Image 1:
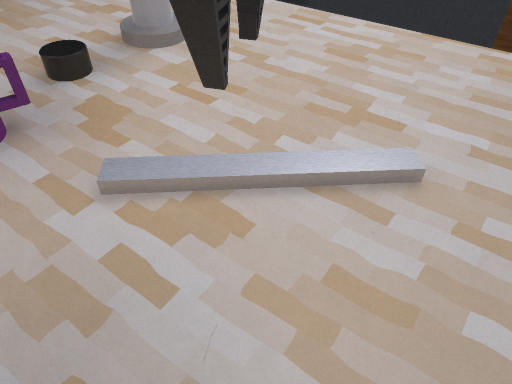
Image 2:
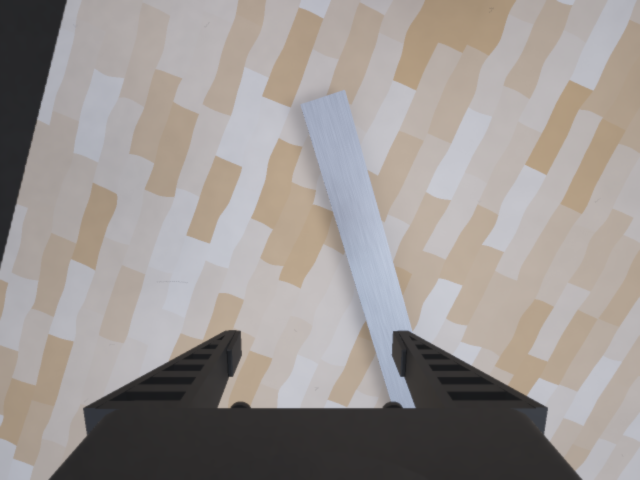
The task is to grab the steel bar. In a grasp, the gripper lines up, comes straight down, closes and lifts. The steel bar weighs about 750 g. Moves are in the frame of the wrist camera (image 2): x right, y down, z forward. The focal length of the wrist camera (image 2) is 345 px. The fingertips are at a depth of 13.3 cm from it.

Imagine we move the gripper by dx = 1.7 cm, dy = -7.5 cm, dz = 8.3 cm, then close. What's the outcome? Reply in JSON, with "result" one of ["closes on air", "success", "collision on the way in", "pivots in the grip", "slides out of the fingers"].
{"result": "closes on air"}

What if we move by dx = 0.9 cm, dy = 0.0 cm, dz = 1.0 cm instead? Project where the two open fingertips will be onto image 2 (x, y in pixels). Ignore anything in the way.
(268, 335) and (407, 335)

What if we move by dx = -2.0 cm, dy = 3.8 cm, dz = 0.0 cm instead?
(189, 442) and (340, 442)

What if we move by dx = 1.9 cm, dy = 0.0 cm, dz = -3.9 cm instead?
(277, 386) and (490, 386)

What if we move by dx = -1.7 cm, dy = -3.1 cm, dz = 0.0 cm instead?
(198, 263) and (349, 263)

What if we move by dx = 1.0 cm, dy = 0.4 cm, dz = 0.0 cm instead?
(268, 353) and (418, 353)

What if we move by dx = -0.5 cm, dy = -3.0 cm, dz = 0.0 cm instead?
(227, 264) and (378, 264)

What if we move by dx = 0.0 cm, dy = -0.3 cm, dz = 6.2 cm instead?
(266, 305) and (369, 305)
